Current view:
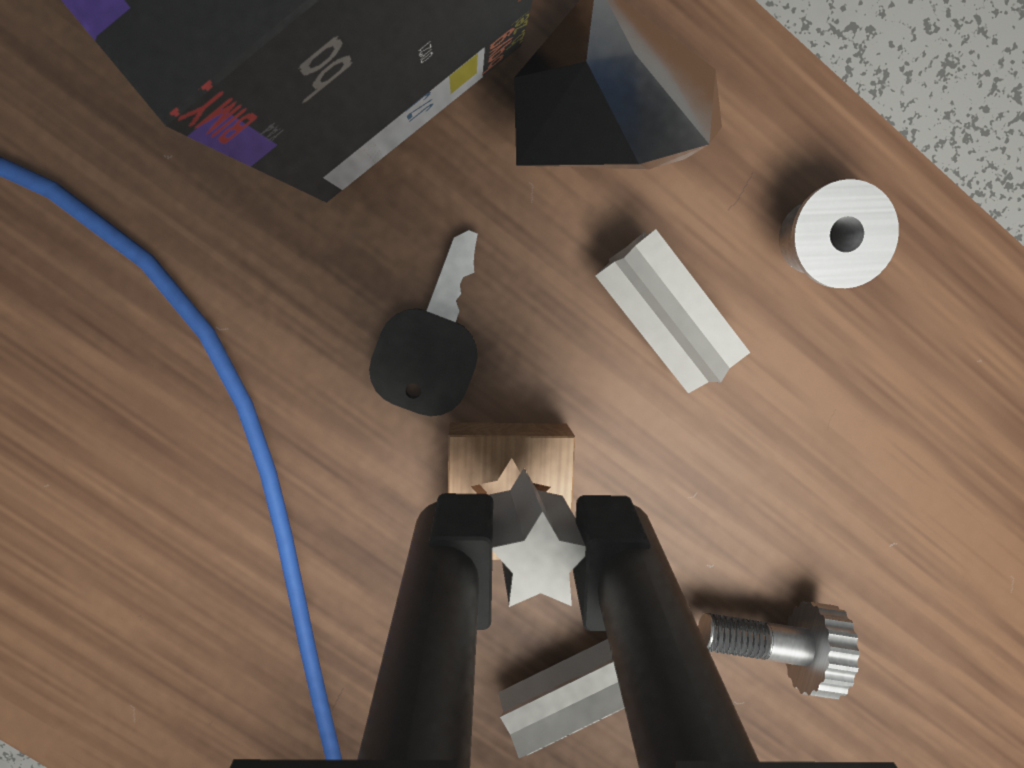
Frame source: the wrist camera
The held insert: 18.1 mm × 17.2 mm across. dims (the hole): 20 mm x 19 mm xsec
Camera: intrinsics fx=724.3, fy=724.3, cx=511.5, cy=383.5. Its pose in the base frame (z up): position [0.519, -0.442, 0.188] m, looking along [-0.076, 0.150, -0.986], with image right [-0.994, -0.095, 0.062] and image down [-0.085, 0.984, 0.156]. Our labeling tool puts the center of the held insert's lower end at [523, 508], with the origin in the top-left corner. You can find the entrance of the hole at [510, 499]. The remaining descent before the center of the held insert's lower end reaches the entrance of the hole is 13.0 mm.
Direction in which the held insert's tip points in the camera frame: [-0.07, -0.09, 0.99]
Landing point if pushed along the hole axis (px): [519, 491]
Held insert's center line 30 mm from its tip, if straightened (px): [535, 559]
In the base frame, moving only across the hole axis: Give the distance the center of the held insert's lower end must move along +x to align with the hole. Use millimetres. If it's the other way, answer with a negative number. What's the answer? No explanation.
1.9
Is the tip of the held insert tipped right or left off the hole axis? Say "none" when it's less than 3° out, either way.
none
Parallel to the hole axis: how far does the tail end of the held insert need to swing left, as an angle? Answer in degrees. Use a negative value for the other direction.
1
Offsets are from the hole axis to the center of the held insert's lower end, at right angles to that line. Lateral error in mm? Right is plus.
2.5 mm
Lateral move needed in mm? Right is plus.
-2.5 mm
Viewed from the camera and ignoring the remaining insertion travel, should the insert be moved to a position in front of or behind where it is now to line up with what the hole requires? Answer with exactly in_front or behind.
behind
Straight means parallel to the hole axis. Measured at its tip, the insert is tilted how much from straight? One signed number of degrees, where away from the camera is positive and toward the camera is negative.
+4°
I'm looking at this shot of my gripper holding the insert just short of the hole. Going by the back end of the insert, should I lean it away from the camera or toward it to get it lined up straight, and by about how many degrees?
Away from the camera, 4°
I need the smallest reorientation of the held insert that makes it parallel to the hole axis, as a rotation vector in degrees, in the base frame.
[-4, 0, 0]
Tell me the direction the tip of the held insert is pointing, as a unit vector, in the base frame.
[0.00, 0.07, -1.00]
